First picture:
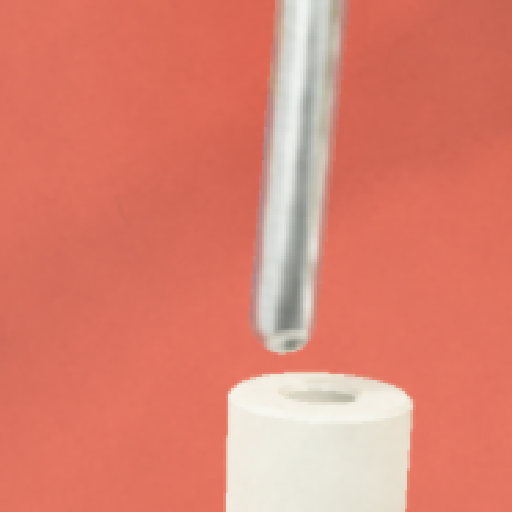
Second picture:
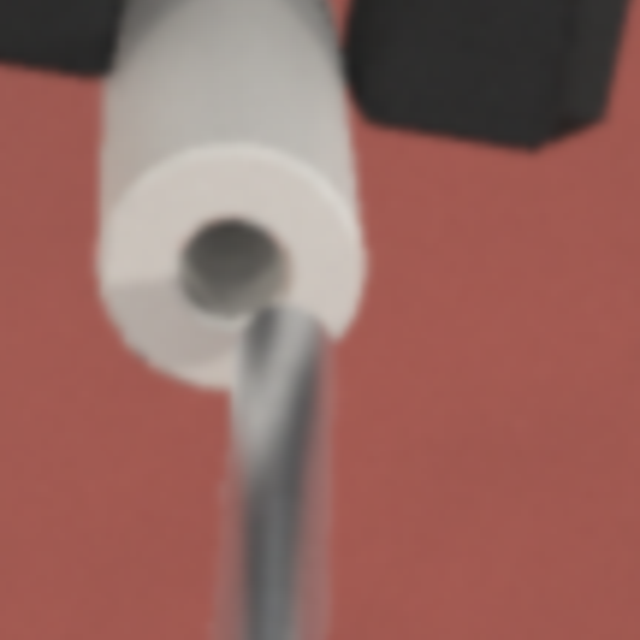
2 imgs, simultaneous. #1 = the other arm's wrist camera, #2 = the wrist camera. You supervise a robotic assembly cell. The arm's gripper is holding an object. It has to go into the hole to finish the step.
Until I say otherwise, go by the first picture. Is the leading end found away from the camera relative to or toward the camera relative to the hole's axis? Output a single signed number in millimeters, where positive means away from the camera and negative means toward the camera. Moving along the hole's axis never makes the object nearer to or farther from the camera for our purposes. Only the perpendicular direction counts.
1.5

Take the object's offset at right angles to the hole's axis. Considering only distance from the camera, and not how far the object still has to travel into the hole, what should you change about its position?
Move it closer to the camera

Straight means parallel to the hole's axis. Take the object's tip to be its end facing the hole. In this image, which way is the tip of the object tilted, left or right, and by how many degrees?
Left, 3 degrees

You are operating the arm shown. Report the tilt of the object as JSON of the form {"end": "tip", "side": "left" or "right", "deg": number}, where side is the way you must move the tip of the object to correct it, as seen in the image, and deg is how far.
{"end": "tip", "side": "right", "deg": 3}
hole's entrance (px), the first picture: (320, 393)
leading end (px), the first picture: (280, 351)
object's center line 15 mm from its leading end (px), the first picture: (302, 116)
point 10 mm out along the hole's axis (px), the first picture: (328, 239)
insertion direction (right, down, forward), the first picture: [-0.04, 0.91, 0.40]
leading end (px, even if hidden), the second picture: (286, 335)
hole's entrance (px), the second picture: (231, 273)
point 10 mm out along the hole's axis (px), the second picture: (235, 366)
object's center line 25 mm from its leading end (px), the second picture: (271, 587)
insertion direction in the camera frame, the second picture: [-0.03, -0.55, 0.83]
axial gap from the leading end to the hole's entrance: 2.3 mm
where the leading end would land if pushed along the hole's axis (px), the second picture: (284, 314)
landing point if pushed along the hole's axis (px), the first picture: (278, 385)
